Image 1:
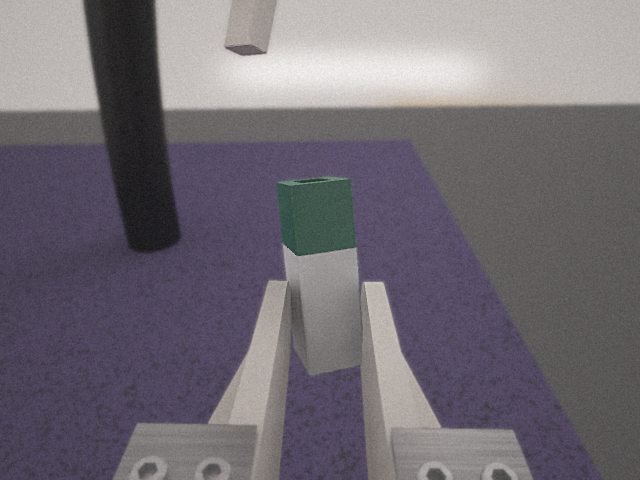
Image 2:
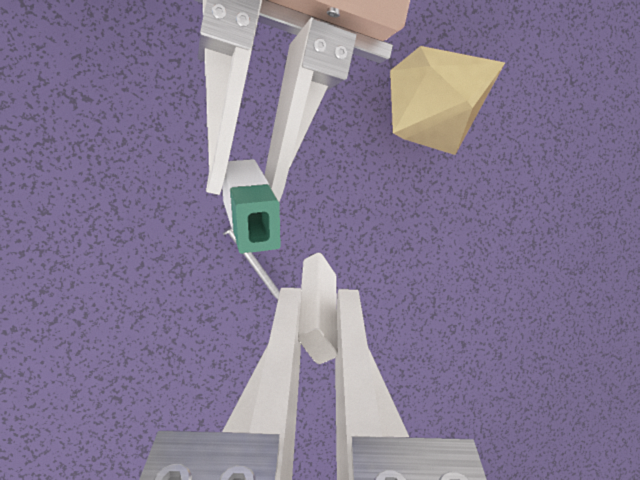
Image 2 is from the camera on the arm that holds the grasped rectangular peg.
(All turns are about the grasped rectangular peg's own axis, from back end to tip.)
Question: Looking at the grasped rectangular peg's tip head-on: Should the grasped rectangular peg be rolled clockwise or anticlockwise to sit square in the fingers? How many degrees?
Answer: anticlockwise, 32°
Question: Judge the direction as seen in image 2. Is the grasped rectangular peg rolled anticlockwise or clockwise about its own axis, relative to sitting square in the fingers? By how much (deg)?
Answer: anticlockwise, 32°
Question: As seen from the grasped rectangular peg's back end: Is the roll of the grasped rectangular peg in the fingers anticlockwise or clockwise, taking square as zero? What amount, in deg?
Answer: anticlockwise, 32°
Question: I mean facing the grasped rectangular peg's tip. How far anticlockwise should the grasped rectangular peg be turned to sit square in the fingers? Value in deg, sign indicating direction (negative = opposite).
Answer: 32
